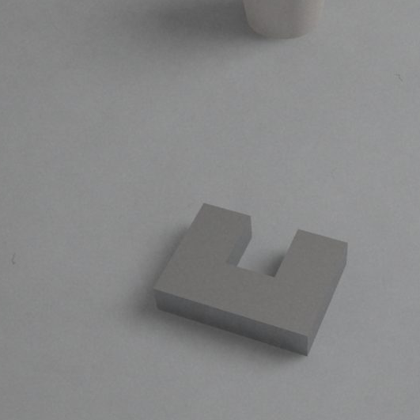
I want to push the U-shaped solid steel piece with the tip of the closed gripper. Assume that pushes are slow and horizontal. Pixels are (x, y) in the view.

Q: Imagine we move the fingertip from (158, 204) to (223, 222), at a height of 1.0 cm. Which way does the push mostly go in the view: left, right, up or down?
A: right

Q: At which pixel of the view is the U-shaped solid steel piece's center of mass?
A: (250, 280)

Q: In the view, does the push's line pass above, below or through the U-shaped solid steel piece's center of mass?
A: Above it

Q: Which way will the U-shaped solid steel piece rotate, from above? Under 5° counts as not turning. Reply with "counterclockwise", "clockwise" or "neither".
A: clockwise
